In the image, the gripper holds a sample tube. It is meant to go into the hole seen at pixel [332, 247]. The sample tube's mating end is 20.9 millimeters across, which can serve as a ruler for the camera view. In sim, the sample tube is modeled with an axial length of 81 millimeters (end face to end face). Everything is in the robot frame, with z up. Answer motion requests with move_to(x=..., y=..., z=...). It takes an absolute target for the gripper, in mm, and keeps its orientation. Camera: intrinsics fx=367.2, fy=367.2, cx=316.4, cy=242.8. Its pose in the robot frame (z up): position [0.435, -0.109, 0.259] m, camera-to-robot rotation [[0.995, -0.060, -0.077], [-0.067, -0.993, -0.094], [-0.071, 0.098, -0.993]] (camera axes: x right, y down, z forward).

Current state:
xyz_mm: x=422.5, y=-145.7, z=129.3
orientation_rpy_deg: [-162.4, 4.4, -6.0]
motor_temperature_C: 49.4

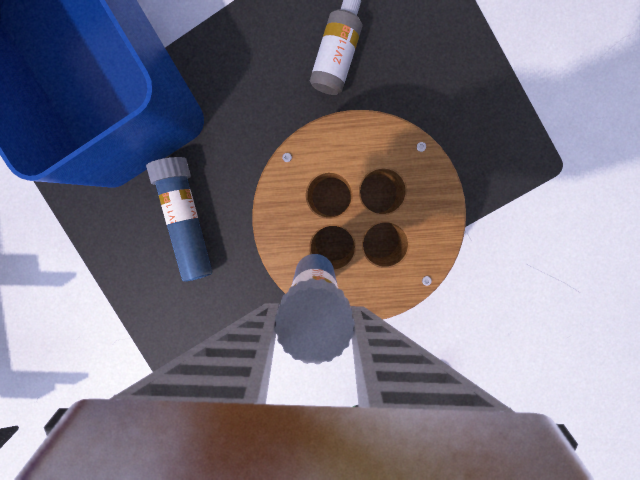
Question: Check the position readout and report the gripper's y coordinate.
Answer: -145.7
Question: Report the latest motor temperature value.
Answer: 49.4 C
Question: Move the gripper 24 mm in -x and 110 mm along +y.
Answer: move_to(x=398.5, y=-35.7, z=129.3)
